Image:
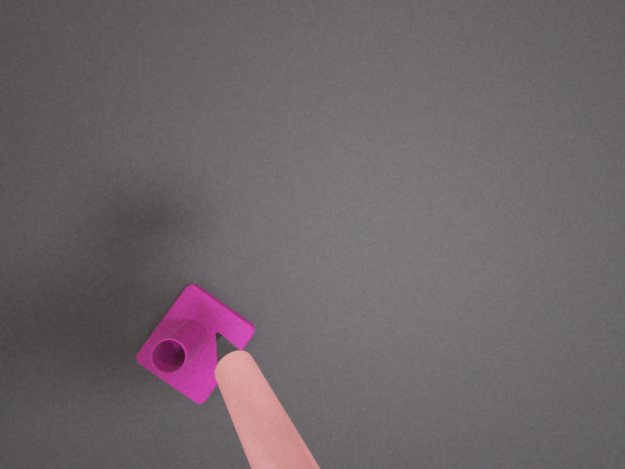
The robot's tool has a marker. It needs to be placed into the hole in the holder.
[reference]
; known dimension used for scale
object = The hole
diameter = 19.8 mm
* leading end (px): [217, 333]
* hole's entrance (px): [168, 356]
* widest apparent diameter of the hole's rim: 33 px
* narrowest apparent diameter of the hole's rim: 32 px
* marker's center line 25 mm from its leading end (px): [231, 362]
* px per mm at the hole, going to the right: 1.7
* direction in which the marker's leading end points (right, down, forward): [-0.51, -0.25, 0.82]
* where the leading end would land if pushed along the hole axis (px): [231, 316]
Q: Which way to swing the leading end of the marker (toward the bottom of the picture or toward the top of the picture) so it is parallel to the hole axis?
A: down
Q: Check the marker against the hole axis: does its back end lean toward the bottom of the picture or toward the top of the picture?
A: down
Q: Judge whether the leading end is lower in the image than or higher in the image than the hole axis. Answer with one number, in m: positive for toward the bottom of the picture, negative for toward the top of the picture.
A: -0.0236
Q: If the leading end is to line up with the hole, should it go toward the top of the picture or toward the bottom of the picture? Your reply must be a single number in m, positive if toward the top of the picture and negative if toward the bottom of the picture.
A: -0.0236
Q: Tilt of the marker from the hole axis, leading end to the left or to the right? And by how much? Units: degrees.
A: 28° left
